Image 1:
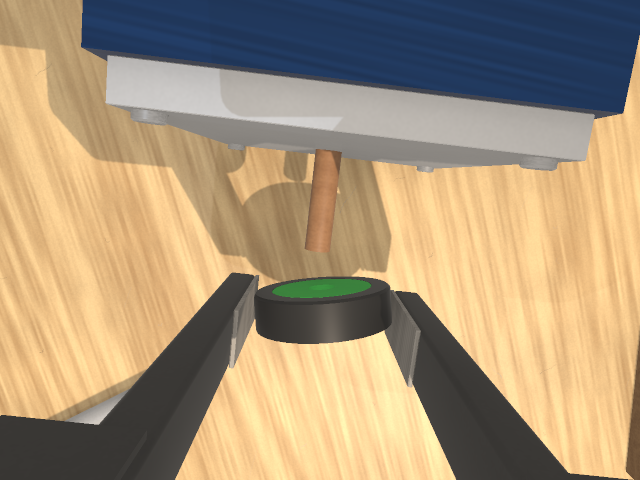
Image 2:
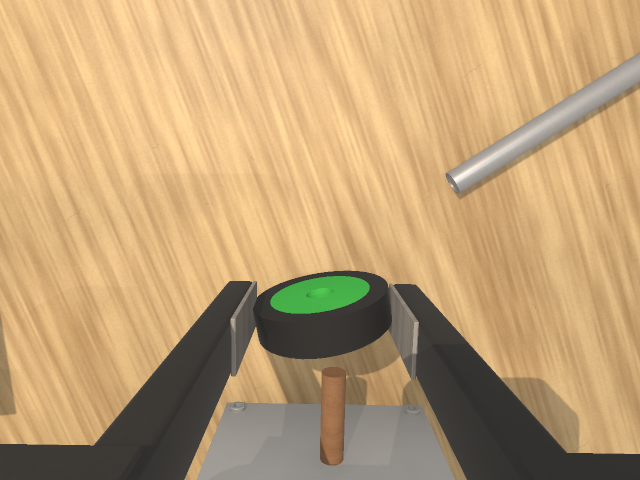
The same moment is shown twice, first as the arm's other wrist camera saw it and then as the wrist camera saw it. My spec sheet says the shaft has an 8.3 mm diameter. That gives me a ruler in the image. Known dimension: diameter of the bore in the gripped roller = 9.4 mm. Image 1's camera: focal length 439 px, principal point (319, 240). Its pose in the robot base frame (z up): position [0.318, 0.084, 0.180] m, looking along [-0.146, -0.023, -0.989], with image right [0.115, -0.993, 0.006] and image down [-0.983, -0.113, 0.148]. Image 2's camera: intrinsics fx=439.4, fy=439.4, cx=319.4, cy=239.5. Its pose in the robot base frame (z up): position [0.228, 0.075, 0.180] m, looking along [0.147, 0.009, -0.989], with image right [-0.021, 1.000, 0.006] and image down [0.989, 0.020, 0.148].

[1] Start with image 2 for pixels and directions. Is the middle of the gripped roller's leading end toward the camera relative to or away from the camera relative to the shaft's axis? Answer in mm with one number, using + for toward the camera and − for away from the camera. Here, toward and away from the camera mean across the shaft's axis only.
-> -6.1
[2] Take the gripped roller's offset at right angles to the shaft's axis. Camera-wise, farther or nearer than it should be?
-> Farther
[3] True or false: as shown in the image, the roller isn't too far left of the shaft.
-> False
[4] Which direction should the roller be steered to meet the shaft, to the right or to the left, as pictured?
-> It should be steered to the right.
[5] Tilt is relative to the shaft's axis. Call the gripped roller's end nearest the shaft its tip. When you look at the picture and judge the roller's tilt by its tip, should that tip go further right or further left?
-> The tip should go further left.
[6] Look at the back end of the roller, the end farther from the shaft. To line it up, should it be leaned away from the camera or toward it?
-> Away
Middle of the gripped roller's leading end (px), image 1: (321, 287)
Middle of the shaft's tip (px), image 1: (317, 249)
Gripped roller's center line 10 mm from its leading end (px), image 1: (323, 315)
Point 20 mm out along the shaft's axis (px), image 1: (310, 309)
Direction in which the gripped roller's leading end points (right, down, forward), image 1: [-0.06, -1.00, -0.07]
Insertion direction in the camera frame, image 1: [0.12, -0.98, -0.15]
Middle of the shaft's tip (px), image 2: (333, 372)
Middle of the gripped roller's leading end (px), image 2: (325, 326)
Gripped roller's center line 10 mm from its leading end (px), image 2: (320, 299)
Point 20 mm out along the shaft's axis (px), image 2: (335, 315)
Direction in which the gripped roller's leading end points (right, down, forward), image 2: [0.16, 0.96, 0.22]
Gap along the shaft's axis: 13.8 mm
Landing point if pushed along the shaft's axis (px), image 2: (324, 364)
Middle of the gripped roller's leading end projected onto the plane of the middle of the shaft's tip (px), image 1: (326, 247)
